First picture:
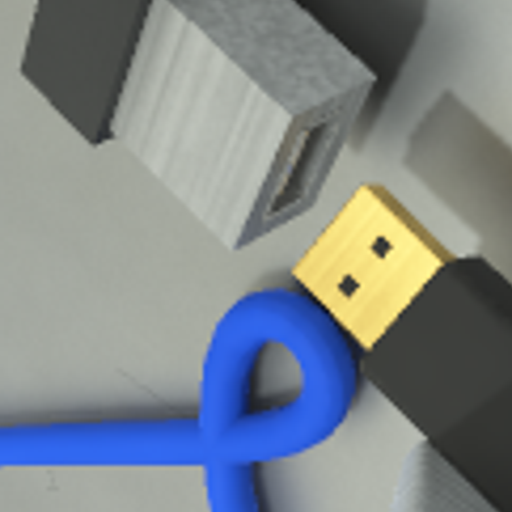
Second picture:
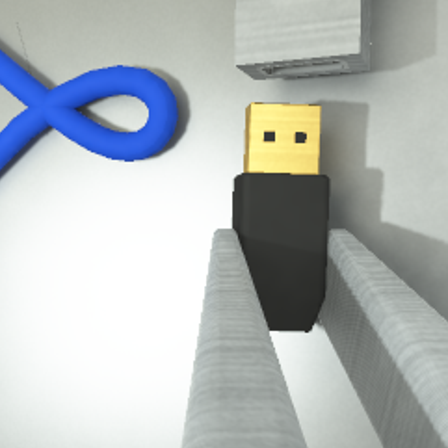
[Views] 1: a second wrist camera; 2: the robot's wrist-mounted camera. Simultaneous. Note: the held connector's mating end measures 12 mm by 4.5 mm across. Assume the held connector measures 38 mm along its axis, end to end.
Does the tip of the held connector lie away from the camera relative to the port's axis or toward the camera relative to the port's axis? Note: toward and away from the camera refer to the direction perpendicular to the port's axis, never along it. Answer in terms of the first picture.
away
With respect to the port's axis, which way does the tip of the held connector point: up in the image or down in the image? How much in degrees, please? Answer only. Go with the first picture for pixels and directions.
1 deg up
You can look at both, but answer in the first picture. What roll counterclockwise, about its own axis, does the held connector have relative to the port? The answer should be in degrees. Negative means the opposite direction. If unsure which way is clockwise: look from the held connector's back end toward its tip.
-28
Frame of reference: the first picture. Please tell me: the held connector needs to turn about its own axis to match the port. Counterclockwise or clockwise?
counterclockwise
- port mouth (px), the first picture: (303, 165)
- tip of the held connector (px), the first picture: (334, 226)
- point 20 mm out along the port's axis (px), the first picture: (443, 300)
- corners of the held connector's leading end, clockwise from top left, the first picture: (362, 182), (380, 181), (309, 268), (289, 271)
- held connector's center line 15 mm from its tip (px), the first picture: (438, 329)
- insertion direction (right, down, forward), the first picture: [-0.70, -0.66, 0.28]
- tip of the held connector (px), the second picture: (282, 105)
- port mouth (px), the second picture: (302, 68)
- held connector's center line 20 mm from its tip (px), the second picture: (278, 221)
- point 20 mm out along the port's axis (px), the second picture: (300, 186)
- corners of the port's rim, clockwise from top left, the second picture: (261, 68), (339, 60), (344, 67), (269, 74)
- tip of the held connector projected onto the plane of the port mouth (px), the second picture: (283, 70)
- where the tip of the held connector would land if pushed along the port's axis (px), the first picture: (294, 186)
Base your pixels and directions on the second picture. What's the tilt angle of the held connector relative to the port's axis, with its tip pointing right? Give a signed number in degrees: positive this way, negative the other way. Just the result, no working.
1
